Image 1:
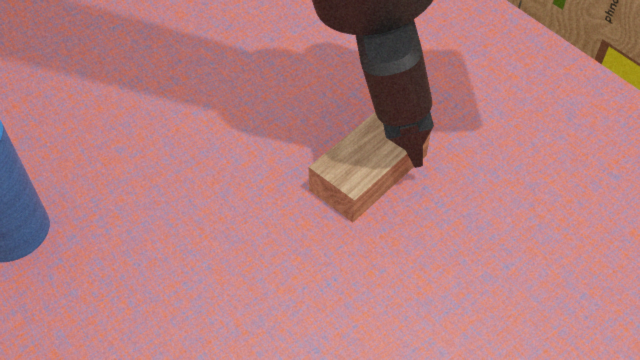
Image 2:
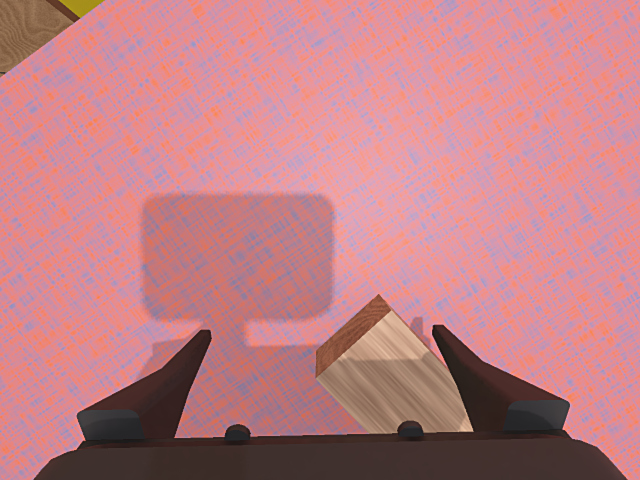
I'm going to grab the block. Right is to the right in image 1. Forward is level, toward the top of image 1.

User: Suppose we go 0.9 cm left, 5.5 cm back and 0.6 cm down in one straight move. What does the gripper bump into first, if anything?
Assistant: The block
